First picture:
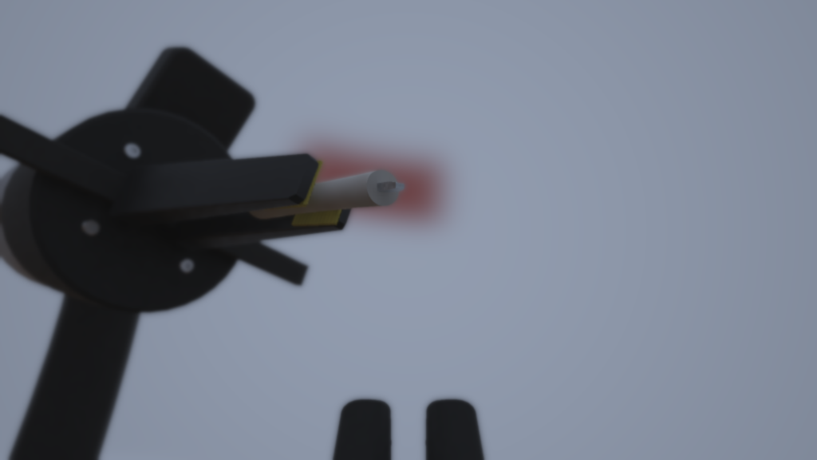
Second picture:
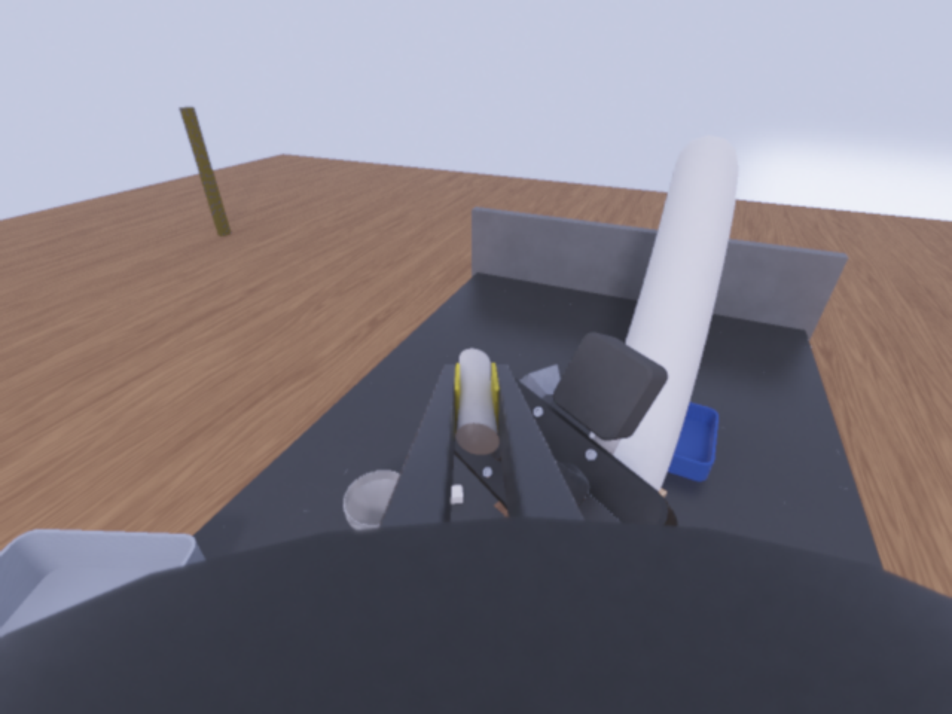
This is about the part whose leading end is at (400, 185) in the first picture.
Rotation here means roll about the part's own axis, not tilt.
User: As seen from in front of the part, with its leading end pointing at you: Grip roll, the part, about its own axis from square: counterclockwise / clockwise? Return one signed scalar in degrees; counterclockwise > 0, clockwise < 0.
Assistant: 25
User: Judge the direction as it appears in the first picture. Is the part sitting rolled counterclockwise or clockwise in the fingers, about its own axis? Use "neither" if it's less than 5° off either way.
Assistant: Counterclockwise
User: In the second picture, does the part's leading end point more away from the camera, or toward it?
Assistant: Away
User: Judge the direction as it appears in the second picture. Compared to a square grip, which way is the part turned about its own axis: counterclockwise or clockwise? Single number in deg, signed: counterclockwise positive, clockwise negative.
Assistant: -25
